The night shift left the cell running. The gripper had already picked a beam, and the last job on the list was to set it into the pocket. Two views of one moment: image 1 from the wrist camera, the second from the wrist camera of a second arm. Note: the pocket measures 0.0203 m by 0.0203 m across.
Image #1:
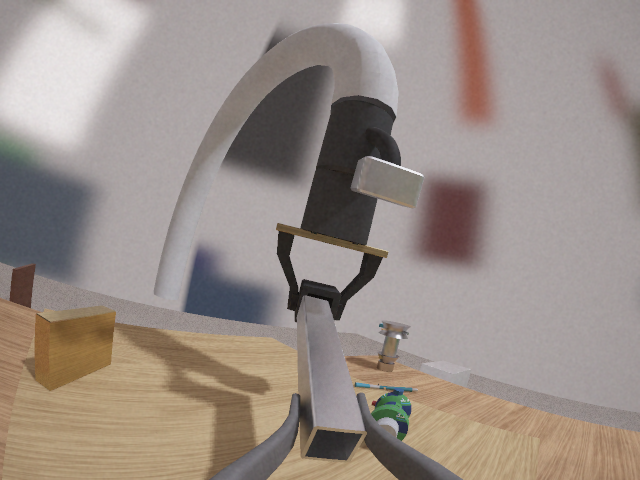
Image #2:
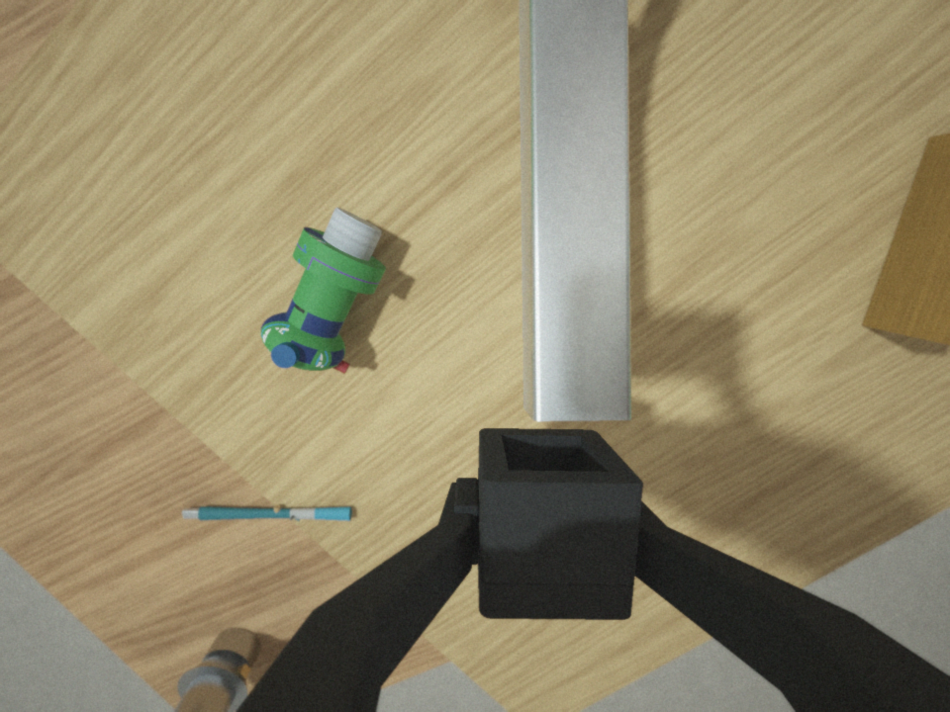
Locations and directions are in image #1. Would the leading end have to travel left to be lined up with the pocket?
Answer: no
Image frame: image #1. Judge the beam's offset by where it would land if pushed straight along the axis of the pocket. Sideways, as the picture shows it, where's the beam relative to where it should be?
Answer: Too far left
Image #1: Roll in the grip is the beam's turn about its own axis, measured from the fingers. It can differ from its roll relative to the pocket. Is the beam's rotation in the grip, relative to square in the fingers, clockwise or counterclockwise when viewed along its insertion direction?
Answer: Clockwise
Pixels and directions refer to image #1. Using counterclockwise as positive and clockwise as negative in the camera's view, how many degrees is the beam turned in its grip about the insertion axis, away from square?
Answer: -17°
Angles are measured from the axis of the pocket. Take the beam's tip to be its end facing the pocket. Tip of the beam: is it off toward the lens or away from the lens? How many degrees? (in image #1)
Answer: Toward the lens, 8°
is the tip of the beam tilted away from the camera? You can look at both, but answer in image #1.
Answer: no
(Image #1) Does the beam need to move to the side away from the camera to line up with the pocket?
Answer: Yes
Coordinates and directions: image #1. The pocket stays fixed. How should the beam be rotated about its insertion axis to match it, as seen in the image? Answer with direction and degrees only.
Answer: counterclockwise 2 degrees
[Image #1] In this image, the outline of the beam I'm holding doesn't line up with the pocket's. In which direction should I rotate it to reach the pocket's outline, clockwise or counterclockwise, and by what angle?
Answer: Counterclockwise, 2°.
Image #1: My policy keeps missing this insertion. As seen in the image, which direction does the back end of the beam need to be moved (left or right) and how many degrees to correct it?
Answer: Right, 2 degrees
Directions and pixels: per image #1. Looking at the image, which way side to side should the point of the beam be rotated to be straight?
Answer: Left
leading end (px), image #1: (312, 310)
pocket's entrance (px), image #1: (317, 308)
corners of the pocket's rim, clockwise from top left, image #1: (308, 292), (333, 298), (327, 322), (302, 317)
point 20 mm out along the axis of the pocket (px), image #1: (320, 315)
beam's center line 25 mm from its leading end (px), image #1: (314, 324)
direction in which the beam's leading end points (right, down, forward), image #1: [-0.08, -0.17, 0.98]
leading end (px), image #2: (572, 412)
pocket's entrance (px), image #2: (549, 451)
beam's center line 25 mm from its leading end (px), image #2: (570, 301)
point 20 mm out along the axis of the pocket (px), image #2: (553, 364)
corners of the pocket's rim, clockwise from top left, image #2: (501, 434), (581, 436), (608, 471), (508, 470)
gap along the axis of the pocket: 0.91 cm
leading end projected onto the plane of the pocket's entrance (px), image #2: (569, 451)
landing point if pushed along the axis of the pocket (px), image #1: (311, 306)
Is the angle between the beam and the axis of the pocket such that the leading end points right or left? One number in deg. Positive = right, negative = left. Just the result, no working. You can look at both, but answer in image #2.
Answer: 4
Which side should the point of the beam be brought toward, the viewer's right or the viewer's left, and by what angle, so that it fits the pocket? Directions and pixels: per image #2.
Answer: The viewer's left, 4°
